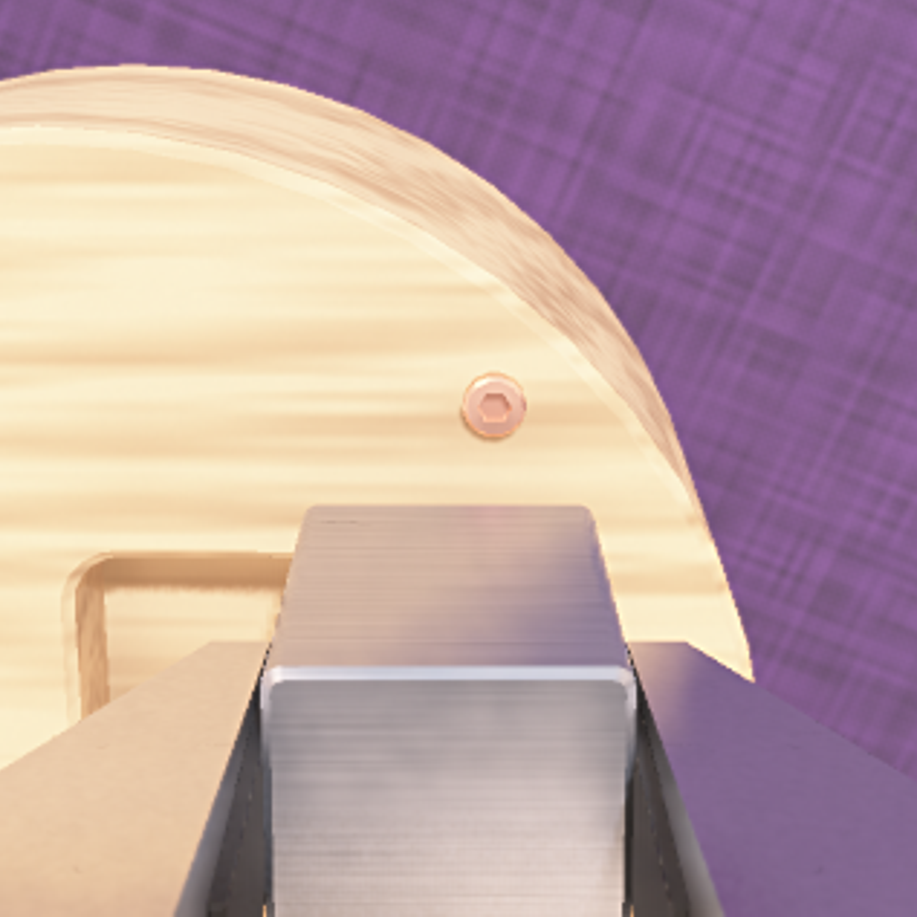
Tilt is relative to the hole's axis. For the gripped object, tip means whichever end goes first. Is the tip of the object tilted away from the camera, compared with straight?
Yes

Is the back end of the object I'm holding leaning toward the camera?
Yes.

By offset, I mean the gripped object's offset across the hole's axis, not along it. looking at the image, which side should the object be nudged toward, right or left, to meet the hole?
left

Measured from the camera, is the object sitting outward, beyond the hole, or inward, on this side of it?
Inward

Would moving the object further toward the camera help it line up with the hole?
No
